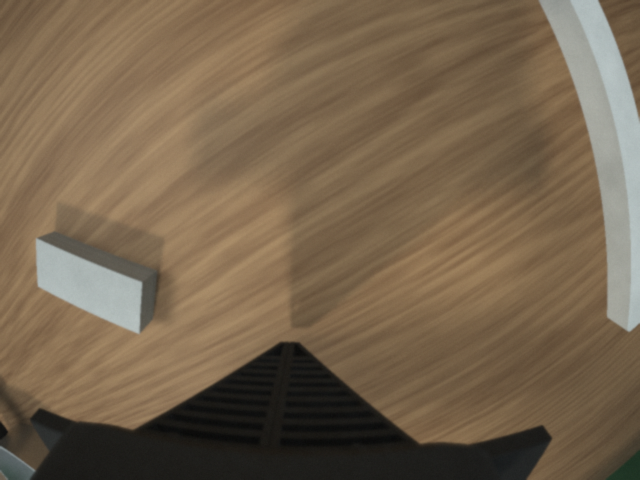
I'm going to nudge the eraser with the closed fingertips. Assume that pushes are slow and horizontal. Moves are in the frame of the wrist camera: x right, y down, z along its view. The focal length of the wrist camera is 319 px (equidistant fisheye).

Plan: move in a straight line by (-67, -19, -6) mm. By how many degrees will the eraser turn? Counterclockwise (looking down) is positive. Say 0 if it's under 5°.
0
